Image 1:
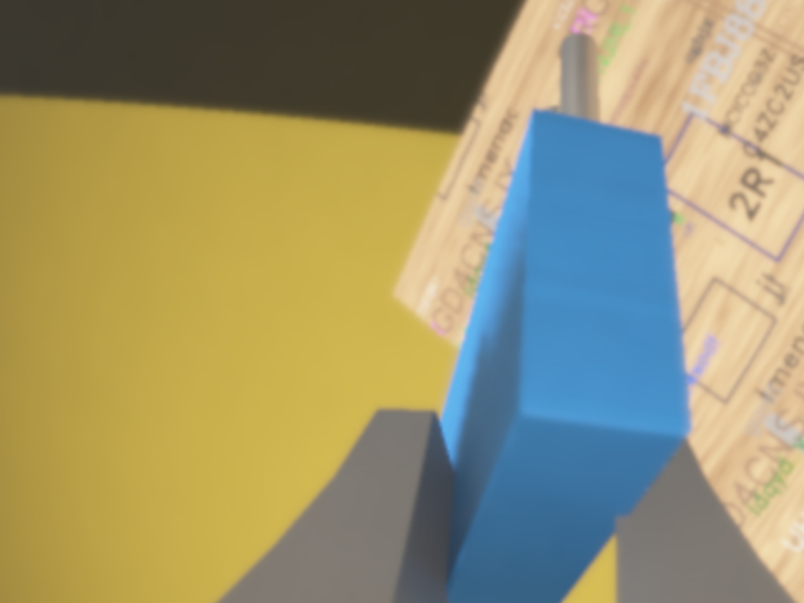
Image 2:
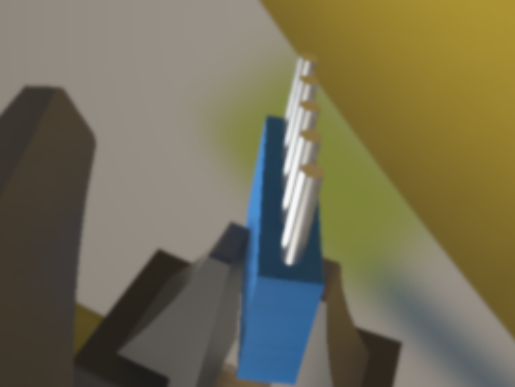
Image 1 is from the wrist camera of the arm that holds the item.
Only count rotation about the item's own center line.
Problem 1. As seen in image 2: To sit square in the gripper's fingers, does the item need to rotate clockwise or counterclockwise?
Clockwise
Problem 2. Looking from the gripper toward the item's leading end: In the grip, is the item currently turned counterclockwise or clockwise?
Clockwise
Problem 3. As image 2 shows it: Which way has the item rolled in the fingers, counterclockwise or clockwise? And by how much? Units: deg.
17 degrees counterclockwise
